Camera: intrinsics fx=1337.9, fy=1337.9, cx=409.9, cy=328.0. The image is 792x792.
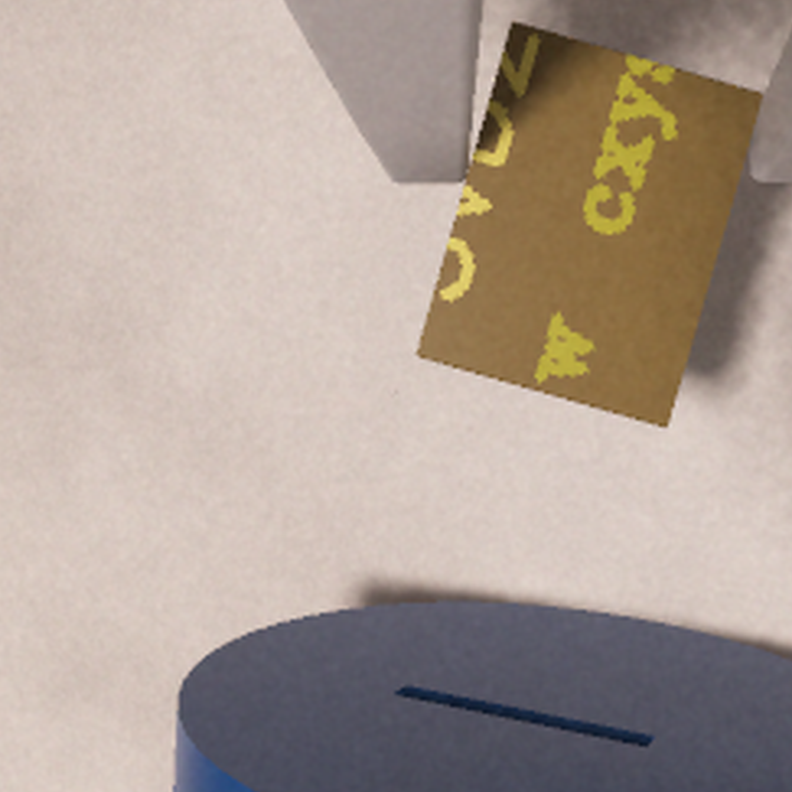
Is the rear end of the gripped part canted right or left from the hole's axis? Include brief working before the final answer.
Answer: Leading end at (540, 392)
30 mm back along its center line: (630, 79)
If it were straight, that would be at (561, 63)
The difference has a component of 70.9 px right
At about 11.02 px/mm, that's 70.9 / 11.02 = 6.4 mm
Its rear end leans asin(6.4 / 30) = 12° that way, so its leading end points left
Answer: right

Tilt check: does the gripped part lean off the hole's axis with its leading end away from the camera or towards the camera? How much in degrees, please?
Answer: 5° towards

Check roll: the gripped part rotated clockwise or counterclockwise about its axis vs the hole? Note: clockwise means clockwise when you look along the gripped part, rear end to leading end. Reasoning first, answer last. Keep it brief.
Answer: Across its leading end, its midline runs from (415, 356) to (665, 428)
Matched to the hole, that would run from (424, 358) to (665, 429)
So it's rolled about 24° counterclockwise
Answer: counterclockwise

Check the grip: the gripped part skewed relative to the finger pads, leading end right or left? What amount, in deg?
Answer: 16° left
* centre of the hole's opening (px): (520, 714)
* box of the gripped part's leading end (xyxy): [415, 356, 667, 428]
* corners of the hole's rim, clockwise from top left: (392, 694), (405, 685), (655, 736), (647, 747)
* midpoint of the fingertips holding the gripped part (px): (608, 156)
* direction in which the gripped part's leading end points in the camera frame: [-0.28, 0.96, 0.00]
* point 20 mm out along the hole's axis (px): (533, 504)

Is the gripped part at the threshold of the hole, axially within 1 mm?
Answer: no
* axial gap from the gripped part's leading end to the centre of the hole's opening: 30.5 mm
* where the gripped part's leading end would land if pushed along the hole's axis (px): (520, 714)
